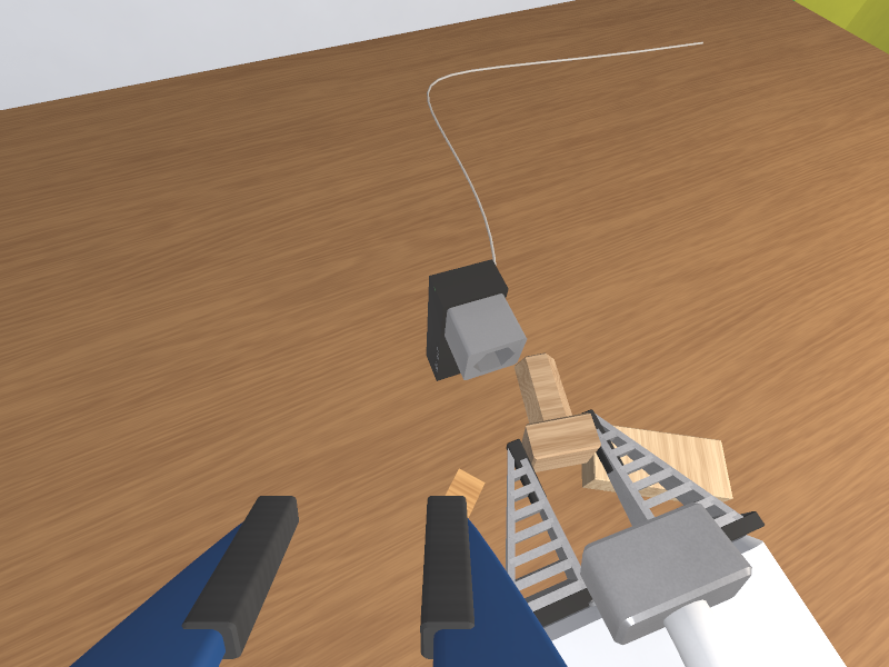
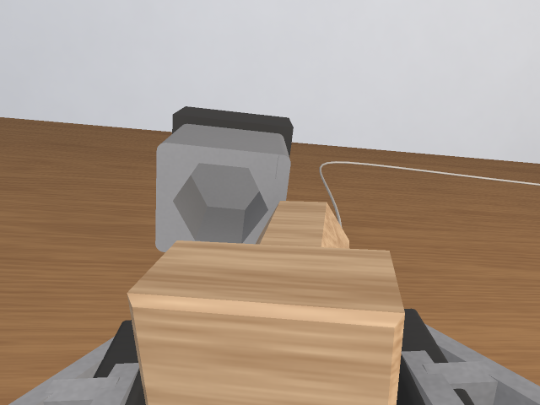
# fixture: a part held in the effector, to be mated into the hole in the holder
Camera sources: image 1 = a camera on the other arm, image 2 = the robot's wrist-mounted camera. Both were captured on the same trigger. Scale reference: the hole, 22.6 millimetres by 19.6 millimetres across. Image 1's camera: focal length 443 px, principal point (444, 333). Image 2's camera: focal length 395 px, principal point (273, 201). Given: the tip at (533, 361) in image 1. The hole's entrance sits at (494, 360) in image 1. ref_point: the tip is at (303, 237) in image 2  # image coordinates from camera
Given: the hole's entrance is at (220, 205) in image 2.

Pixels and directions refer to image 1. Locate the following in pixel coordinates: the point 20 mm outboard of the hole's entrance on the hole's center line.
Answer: (511, 395)
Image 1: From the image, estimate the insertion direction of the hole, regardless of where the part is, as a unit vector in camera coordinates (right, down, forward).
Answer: [-0.35, -0.81, 0.47]
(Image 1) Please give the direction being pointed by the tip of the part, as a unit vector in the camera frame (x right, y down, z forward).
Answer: [-0.16, -0.85, 0.50]
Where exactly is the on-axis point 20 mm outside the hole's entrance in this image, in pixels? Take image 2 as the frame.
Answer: (210, 242)
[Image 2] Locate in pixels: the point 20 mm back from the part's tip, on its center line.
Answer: (293, 281)
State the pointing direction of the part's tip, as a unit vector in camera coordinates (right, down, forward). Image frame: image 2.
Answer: [0.17, -0.32, 0.93]
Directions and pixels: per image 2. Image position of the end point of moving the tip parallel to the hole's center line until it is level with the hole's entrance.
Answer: (301, 226)
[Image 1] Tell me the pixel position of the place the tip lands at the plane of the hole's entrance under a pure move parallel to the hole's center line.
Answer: (528, 352)
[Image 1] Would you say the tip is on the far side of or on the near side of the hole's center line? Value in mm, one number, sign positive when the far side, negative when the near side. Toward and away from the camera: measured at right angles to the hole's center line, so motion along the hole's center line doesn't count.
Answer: 11
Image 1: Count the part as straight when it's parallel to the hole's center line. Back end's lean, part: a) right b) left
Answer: b
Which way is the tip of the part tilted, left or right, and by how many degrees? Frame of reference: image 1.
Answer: Right, 11 degrees
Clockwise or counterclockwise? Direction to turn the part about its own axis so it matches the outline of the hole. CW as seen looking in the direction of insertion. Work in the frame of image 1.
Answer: Clockwise
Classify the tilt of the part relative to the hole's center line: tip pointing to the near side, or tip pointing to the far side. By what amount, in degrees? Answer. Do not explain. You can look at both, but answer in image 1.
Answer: 4° to the far side
